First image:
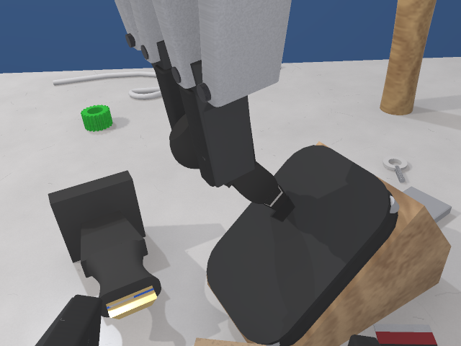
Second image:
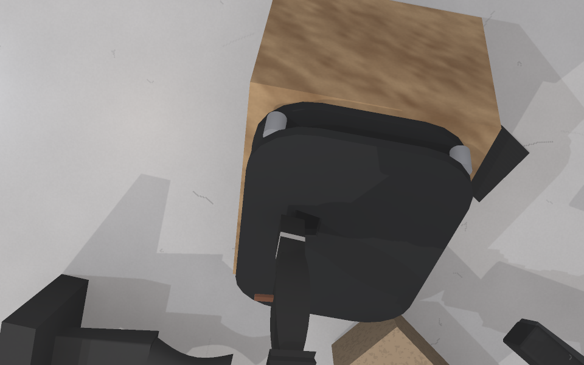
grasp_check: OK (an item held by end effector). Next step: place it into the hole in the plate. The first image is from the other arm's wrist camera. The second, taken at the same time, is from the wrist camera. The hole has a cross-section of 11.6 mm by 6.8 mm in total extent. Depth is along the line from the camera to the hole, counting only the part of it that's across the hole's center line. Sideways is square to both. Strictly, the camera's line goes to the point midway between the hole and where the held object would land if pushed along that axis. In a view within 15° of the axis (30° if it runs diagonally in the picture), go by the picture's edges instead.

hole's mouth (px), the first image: [283, 210]
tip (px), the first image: [277, 200]
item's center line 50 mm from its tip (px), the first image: [217, 153]
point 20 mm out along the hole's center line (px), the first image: [260, 191]
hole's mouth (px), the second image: [306, 225]
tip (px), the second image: [290, 226]
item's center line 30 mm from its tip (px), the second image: [289, 329]
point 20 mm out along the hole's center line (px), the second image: [297, 288]
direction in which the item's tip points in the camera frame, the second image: [0.00, -0.76, 0.65]
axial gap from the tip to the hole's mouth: 2.5 mm
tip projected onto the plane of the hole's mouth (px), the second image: [291, 219]
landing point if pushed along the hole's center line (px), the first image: [280, 202]
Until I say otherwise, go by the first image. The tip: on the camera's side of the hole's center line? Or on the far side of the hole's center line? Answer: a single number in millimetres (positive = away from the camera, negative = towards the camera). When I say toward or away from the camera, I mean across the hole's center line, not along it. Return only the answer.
+4.2
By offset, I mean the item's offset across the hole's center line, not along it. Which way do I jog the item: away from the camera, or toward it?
toward
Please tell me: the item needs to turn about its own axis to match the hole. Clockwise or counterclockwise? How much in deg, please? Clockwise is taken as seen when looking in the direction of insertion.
0 degrees
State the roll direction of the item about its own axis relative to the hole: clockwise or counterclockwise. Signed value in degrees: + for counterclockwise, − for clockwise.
0
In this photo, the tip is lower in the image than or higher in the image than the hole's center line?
higher
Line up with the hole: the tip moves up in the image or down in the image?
down
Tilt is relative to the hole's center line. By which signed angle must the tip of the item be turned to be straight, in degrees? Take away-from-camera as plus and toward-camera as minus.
-7°
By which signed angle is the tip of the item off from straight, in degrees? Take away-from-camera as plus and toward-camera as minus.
+7°
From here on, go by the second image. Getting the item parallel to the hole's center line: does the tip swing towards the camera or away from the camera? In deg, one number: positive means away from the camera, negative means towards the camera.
0
